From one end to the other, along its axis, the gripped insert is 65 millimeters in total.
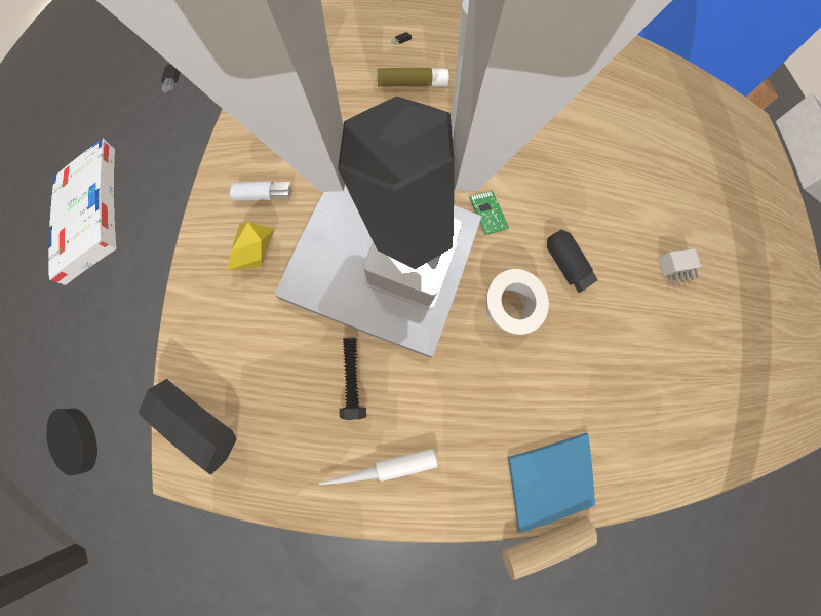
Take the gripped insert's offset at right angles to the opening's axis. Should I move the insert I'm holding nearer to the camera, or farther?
I should move it farther.
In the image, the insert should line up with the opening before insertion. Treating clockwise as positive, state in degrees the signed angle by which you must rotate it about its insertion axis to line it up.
+20°
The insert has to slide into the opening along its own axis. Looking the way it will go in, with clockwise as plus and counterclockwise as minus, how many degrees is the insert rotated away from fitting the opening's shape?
-20°
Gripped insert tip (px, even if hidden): (415, 230)
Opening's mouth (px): (414, 243)
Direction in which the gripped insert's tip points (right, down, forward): [0.10, 0.24, 0.97]
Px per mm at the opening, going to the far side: 1.6
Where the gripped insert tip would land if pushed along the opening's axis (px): (409, 261)
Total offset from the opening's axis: 1.19 cm
